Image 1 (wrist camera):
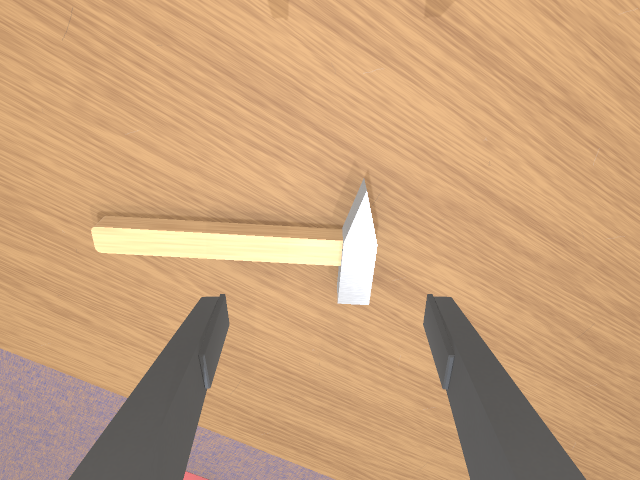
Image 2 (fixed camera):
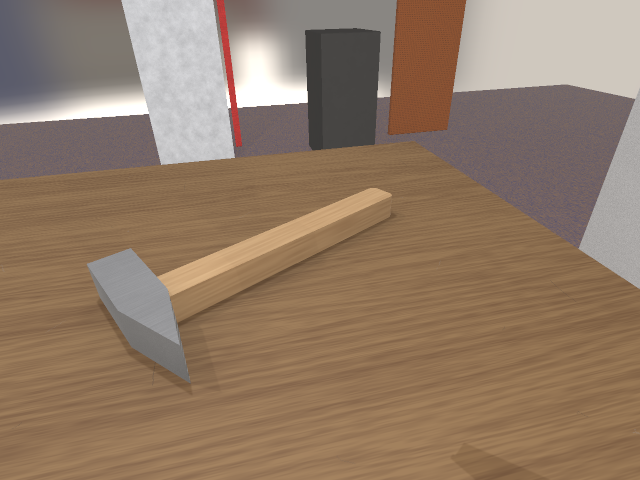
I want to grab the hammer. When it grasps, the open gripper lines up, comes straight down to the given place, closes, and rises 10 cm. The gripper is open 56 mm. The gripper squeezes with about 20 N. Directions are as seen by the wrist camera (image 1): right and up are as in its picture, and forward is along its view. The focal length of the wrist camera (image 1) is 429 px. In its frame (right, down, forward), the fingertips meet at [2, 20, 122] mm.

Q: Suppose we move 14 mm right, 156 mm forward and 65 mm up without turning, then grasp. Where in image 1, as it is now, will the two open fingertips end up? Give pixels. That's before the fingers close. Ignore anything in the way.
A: [300, 169] and [386, 169]

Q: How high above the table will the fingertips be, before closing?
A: 14 mm

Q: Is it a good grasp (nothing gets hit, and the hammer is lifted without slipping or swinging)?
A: No.
